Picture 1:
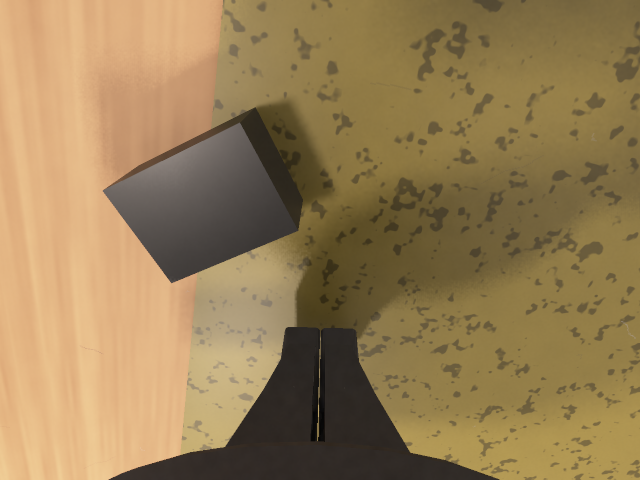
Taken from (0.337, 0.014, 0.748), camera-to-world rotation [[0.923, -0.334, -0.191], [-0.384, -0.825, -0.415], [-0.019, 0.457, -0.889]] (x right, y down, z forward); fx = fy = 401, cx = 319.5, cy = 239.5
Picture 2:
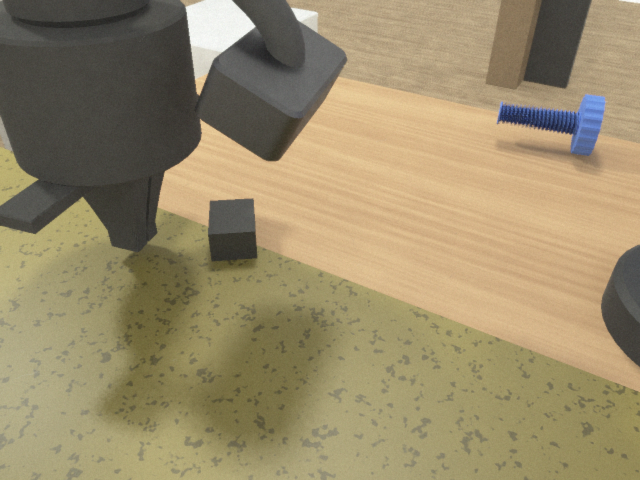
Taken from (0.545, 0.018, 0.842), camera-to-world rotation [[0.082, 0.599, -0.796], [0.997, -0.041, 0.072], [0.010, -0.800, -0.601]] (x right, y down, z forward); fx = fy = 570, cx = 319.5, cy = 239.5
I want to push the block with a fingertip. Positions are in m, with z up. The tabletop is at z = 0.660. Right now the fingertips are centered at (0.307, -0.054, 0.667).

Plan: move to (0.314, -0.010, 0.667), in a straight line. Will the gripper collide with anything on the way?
Yes.

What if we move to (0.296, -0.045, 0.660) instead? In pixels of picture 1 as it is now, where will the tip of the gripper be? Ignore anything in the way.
(270, 320)

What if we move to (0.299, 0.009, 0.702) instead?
(60, 208)

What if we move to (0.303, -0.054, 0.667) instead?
(307, 354)

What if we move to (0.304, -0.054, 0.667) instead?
(310, 353)
